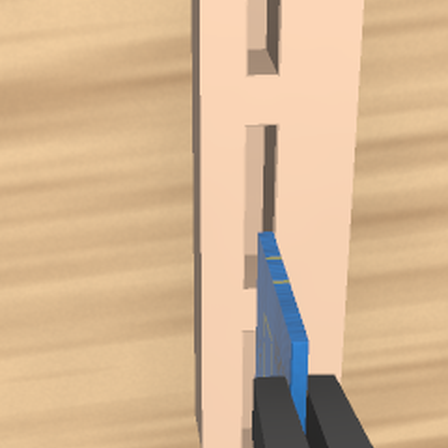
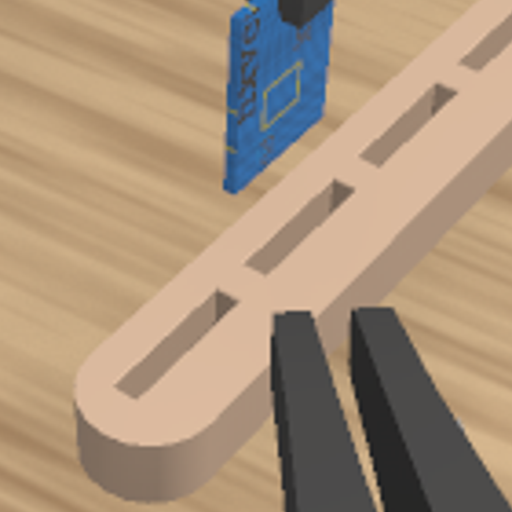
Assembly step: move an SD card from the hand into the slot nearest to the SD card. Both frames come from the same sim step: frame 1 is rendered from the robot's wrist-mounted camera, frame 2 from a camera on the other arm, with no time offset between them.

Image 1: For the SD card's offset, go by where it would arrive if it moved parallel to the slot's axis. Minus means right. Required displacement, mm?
-3.7 mm

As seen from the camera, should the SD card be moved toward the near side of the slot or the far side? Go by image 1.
near

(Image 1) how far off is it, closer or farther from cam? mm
farther, 6.1 mm
